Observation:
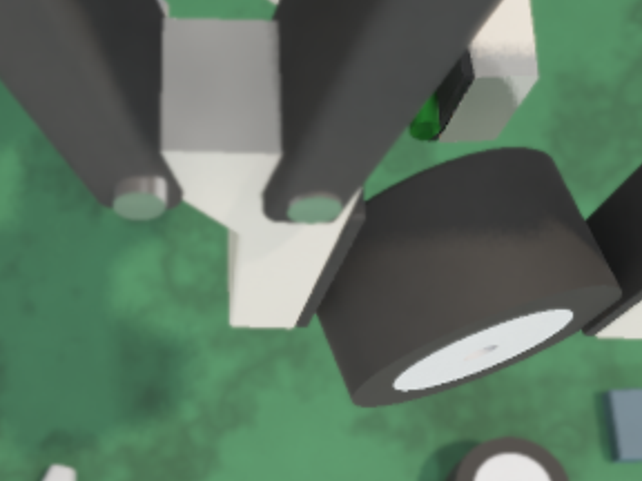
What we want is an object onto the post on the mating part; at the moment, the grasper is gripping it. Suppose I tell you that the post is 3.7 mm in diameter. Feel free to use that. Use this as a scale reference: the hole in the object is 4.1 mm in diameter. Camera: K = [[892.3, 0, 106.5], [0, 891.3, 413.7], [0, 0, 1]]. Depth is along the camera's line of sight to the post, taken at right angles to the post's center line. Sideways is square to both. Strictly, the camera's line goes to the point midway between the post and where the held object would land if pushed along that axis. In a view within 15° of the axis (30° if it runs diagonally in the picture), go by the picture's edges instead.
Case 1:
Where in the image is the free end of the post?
(425, 136)
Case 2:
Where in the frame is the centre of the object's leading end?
(420, 222)
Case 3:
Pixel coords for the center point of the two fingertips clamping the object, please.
(439, 281)
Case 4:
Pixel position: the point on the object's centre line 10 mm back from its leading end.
(453, 293)
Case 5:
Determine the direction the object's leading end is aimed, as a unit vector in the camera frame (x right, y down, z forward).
[-0.30, -0.91, 0.28]
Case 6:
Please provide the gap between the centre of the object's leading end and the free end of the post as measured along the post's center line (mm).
12.1
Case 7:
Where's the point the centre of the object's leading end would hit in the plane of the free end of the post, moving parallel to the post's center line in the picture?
(414, 138)
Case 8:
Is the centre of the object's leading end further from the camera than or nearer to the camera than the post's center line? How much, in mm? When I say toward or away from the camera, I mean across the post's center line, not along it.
0.1 mm further
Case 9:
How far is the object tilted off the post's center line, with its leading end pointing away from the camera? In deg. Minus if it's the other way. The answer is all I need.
-8
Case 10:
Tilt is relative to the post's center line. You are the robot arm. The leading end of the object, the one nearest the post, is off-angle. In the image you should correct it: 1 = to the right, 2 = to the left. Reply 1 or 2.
1
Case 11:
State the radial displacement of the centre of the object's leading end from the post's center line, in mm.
1.3
